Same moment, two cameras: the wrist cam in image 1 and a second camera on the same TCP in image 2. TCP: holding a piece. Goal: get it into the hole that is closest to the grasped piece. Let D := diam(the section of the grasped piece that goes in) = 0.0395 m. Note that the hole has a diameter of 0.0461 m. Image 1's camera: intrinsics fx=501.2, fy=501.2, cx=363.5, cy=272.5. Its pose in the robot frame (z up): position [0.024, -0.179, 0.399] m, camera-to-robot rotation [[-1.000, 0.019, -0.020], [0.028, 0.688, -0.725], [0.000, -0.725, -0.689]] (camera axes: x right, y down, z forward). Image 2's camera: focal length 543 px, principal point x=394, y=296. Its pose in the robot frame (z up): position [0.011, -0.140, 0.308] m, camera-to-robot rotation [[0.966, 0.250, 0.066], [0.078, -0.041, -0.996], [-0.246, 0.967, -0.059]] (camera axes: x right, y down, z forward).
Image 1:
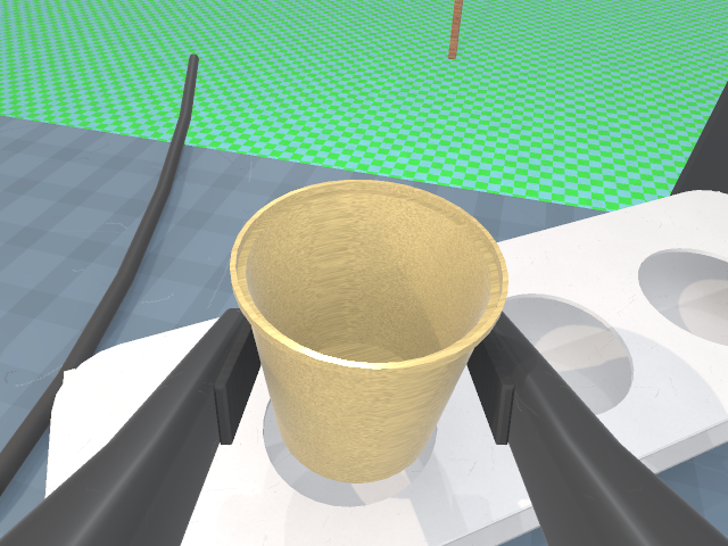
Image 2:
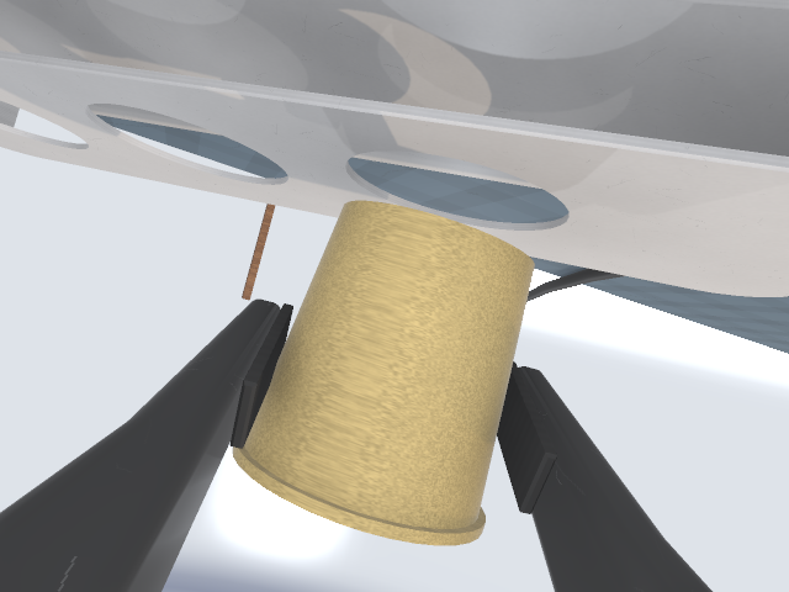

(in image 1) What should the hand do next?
Swing the piece's back end 4° to the left, pivoting on its leading end. Then slide it straight in.
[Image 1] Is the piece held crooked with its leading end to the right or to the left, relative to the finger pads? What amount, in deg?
left, 4°
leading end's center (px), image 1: x=355, y=405
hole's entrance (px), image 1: x=350, y=418
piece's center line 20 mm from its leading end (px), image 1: x=360, y=356
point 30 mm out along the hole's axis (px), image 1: x=347, y=348
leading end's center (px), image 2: x=437, y=238
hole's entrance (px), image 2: x=454, y=196
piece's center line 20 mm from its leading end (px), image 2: x=406, y=334
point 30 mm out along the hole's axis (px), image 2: x=418, y=338
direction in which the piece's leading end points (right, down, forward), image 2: [0.31, -0.95, 0.06]
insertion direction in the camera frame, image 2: [0.25, -0.97, 0.06]
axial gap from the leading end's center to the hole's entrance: 9.8 mm
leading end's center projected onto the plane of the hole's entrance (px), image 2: x=448, y=192
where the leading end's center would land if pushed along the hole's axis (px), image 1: x=356, y=425
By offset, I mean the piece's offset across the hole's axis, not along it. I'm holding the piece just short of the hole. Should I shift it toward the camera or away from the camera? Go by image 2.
I should shift it away from the camera.
